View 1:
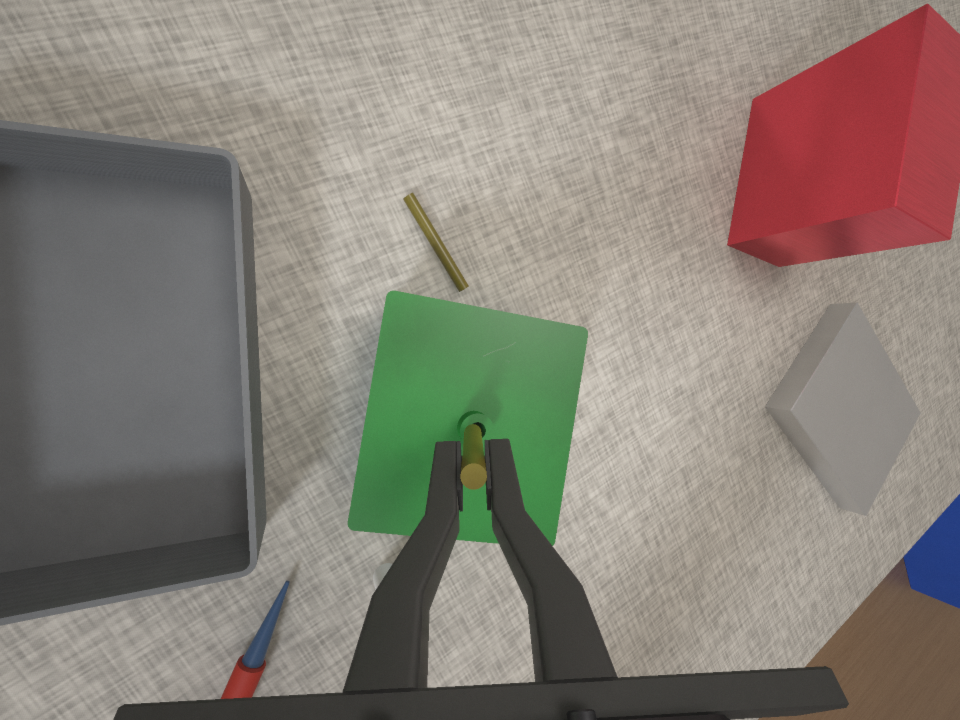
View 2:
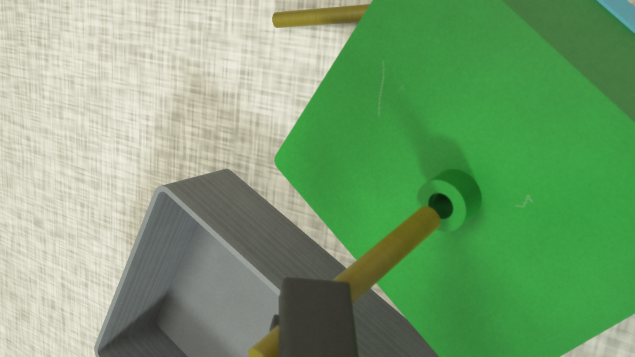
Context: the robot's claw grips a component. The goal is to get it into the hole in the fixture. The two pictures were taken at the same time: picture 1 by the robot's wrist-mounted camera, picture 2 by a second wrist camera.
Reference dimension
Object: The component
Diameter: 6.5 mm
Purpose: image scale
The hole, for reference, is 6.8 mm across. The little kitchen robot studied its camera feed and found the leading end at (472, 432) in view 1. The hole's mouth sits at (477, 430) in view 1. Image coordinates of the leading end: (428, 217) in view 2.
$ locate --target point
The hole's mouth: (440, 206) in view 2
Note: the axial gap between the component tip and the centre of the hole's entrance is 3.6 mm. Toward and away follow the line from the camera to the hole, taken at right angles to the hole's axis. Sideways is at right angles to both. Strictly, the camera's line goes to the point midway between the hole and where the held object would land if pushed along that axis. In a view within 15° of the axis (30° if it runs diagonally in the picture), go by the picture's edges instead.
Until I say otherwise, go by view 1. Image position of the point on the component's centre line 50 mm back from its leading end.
(473, 468)
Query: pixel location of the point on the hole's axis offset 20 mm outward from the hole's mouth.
(487, 440)
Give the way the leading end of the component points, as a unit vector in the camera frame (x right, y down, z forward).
[-0.02, -0.02, 1.00]
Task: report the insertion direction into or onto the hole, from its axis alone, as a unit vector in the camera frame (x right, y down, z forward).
[-0.18, -0.01, 0.98]
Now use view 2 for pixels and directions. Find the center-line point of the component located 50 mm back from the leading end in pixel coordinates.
(285, 341)
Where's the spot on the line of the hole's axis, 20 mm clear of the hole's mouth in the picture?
(397, 237)
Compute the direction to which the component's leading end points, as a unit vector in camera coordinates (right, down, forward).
[0.67, -0.43, 0.61]
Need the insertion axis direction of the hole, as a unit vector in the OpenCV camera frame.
[0.63, -0.31, 0.71]
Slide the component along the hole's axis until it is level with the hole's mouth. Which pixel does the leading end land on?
(436, 212)
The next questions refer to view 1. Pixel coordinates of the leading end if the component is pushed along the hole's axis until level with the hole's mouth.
(471, 431)
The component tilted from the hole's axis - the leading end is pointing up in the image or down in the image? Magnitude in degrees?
Up, 1°
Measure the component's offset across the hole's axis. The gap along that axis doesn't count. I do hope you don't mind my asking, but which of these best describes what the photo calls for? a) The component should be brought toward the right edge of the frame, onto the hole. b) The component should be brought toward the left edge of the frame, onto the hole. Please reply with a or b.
a
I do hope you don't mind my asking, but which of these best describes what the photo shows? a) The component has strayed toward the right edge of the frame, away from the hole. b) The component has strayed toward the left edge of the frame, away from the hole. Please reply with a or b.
b
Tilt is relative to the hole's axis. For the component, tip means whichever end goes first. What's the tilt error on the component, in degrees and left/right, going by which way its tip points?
9° right
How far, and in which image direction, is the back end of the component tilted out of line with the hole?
9° to the left
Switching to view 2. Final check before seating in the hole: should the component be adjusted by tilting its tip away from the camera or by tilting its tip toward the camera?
It should be adjusted by tilting its tip 9° away from the camera.
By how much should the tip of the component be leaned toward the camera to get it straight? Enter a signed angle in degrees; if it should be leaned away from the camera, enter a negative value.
-9°
